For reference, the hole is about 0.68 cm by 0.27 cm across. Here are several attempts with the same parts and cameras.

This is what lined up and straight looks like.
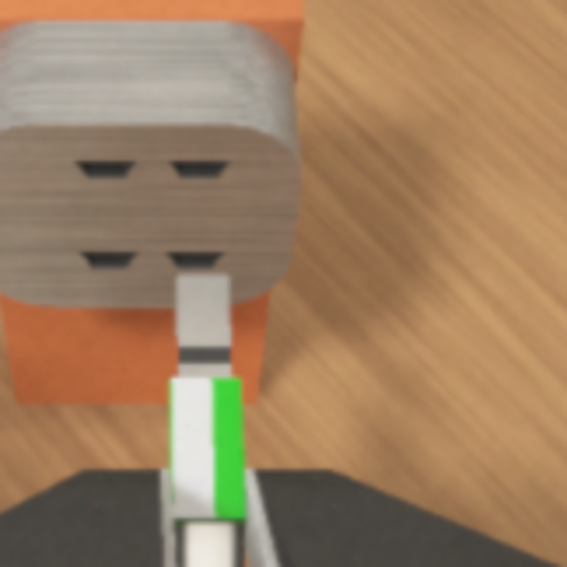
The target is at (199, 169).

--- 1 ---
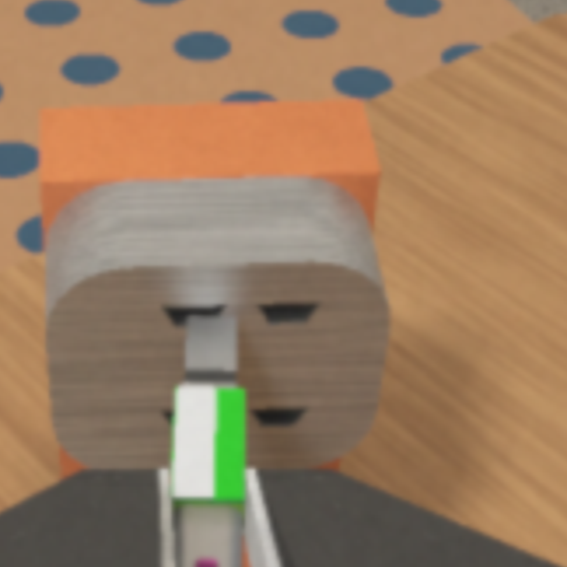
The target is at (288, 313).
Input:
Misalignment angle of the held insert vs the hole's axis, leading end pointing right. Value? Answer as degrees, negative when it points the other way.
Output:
4.7
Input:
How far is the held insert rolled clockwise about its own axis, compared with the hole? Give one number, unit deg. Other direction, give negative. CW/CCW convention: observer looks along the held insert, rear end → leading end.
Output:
0.0
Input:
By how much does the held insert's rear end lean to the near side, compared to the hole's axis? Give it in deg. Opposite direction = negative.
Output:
3.3
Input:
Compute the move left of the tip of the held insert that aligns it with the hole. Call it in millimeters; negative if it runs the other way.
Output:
-9
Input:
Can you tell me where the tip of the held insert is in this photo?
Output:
(211, 322)
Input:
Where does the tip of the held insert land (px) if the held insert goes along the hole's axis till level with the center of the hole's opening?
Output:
(211, 320)
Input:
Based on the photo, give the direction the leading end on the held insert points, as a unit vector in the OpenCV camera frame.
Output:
[0.05, -0.71, 0.70]
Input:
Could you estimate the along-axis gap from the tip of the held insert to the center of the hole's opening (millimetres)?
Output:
0 mm

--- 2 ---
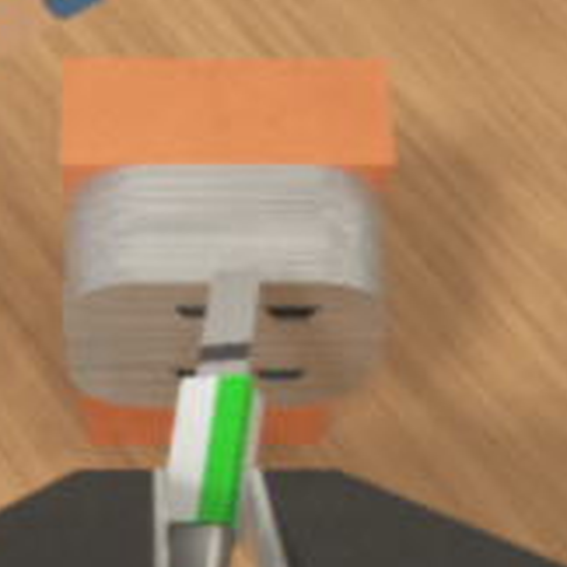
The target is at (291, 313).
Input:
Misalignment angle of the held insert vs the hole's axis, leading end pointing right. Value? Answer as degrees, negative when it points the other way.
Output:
8.5
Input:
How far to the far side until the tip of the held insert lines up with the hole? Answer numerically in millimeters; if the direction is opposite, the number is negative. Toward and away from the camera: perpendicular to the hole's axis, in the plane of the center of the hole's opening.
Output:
18
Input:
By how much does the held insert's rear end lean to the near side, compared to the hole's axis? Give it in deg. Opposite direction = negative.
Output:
3.3
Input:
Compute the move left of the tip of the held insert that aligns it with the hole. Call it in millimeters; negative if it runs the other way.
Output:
-6
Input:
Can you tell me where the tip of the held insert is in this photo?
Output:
(240, 273)
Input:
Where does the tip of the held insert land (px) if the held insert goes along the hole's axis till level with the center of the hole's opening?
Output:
(239, 233)
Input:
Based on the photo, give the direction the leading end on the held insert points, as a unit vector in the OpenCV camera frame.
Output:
[0.15, -0.90, 0.41]
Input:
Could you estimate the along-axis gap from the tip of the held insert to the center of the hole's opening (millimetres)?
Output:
5 mm

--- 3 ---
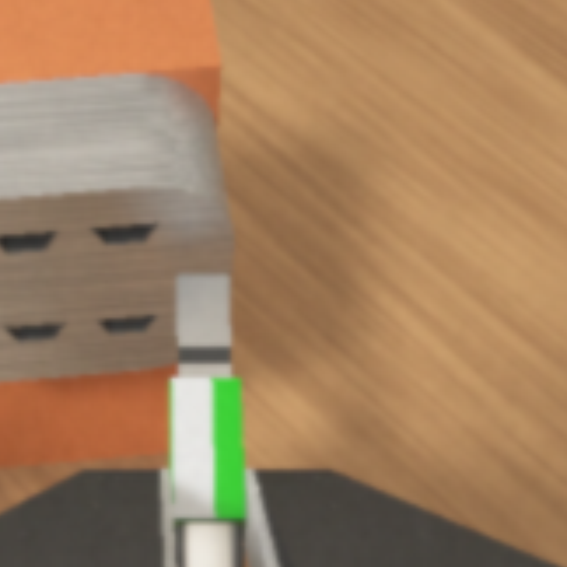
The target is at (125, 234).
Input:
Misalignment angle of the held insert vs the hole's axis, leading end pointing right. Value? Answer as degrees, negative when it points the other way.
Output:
5.9
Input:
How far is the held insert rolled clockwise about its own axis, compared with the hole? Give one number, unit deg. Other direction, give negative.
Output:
0.0
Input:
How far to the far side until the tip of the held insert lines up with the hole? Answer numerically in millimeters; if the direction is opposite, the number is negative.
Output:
-5
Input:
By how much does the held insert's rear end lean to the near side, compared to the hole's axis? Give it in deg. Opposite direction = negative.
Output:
0.8
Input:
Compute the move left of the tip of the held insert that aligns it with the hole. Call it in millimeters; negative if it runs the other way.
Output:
8
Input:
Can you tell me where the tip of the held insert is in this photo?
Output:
(202, 280)
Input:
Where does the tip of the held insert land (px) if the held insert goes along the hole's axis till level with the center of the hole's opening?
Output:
(198, 254)
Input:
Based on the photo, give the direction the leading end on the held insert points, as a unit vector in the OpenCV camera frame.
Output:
[0.00, -0.87, 0.49]
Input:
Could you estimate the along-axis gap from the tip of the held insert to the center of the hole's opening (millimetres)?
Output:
4 mm

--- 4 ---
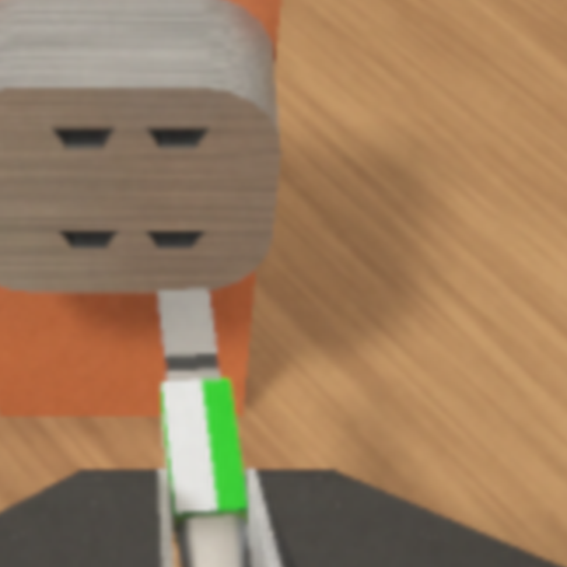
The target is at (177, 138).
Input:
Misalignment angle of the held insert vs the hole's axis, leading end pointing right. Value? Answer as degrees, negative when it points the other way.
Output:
-4.3
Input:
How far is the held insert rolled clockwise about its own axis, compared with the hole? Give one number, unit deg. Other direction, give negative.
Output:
0.0
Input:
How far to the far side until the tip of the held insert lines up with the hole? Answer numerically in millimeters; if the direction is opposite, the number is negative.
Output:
-7
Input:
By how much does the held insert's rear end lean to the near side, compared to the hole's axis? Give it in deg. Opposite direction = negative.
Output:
1.2
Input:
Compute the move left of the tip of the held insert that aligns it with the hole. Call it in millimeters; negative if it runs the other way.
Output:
0
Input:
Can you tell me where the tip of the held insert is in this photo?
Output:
(182, 295)
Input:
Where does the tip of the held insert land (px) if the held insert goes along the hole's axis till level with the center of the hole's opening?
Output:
(180, 180)
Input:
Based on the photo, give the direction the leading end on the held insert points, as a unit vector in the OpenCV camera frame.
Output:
[-0.07, -0.82, 0.57]
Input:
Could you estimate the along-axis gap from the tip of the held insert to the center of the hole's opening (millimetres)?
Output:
19 mm

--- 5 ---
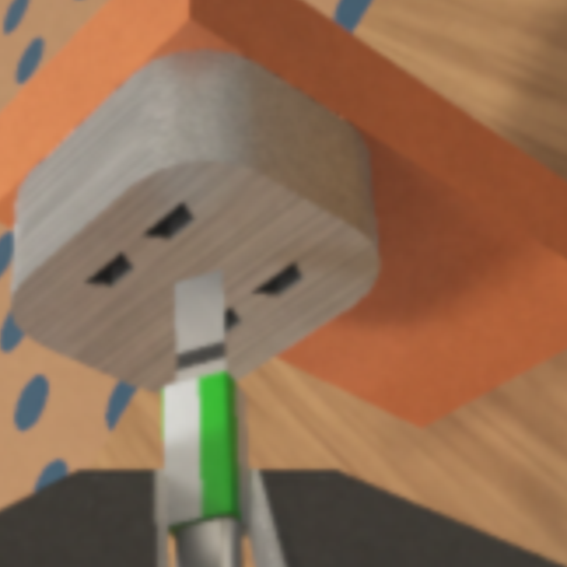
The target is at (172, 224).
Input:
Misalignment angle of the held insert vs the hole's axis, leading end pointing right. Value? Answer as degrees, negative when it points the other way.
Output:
0.0
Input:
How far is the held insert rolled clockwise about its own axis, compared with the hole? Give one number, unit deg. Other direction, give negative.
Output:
25.7
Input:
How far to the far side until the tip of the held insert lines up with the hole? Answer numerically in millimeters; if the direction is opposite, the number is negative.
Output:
-3
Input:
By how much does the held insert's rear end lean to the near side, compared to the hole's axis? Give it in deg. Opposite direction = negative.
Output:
0.0
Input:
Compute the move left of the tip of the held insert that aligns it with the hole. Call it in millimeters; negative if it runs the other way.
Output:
3
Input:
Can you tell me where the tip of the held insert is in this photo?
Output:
(202, 280)
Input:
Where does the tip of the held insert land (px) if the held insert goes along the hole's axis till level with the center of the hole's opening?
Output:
(201, 240)
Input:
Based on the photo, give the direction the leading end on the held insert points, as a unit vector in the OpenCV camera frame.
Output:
[0.00, -0.87, 0.49]
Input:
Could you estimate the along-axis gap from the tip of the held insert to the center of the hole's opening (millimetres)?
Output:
6 mm

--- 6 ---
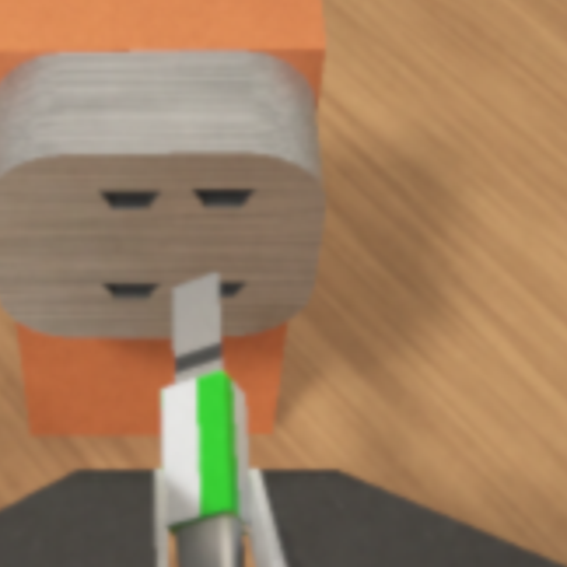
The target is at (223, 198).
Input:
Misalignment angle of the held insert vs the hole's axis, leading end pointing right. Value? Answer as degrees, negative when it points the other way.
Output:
0.0
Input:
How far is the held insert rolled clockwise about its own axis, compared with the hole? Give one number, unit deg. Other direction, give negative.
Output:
-28.9
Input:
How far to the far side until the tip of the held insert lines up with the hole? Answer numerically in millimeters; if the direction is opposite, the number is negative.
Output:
1
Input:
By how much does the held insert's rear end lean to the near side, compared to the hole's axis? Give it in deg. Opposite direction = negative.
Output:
0.2
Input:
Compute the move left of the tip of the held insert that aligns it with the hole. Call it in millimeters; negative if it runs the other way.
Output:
-3
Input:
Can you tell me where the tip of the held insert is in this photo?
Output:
(199, 284)
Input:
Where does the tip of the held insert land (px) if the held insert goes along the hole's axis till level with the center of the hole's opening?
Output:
(195, 196)
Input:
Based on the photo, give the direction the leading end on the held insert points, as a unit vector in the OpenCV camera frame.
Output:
[-0.01, -0.86, 0.51]
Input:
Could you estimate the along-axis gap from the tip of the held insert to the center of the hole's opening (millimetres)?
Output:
13 mm

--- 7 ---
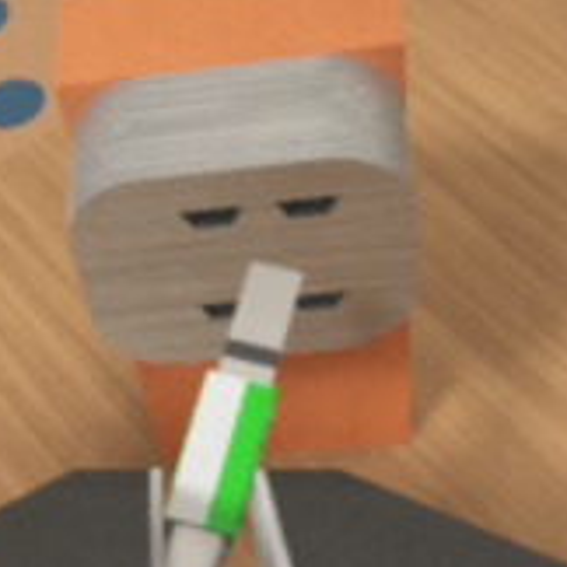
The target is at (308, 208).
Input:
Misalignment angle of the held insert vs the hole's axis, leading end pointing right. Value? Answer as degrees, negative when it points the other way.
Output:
17.3
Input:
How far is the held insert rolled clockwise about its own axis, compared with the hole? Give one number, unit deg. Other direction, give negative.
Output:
9.4
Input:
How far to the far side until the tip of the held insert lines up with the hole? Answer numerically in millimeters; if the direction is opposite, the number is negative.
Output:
2
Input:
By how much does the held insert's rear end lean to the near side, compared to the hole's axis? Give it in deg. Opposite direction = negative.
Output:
-8.6
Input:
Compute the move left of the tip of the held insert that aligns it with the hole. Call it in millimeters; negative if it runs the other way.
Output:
-4
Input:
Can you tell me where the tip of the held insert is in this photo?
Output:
(276, 271)
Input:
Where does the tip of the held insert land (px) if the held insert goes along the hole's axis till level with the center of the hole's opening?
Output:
(272, 198)
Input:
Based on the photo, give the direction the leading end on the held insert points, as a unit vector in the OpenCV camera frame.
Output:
[0.28, -0.90, 0.34]
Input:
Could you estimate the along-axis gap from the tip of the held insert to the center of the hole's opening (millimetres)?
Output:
11 mm
